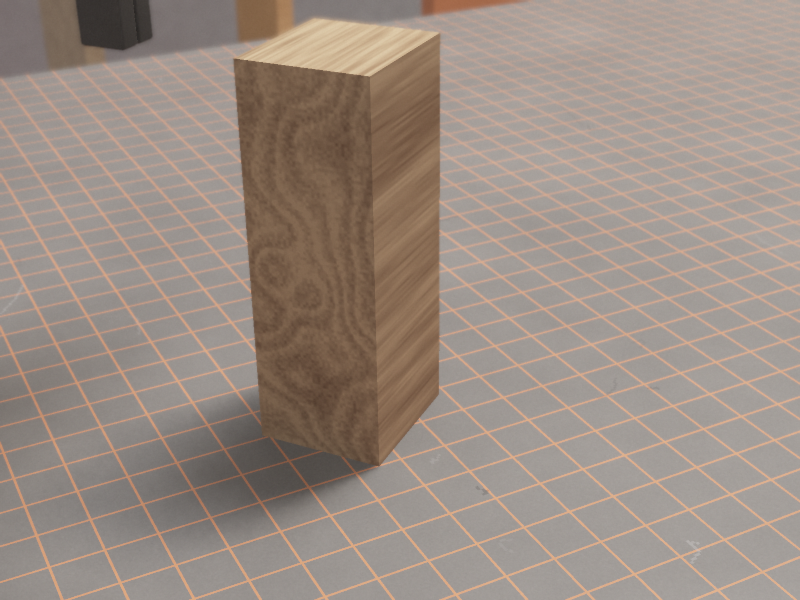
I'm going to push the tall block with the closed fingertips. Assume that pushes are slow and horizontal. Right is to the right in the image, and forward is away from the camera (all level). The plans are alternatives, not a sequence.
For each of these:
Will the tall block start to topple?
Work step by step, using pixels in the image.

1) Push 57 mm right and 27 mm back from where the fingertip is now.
Center of mass: (346, 243)
Path: (117, 41) to (343, 71)
The push is 93 mm up, and the edge of the base is 17 mm past the center of mass.
Tipping takes table friction over about 0.2, and most tables have more.
Answer: Yes.

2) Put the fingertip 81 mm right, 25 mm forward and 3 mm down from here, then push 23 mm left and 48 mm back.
Center of mass: (346, 243)
Path: (440, 22) to (347, 78)
The push is 90 mm up, and the edge of the base is 18 mm past the center of mass.
Tipping takes table friction over about 0.2, and most tables have more.
Answer: Yes.
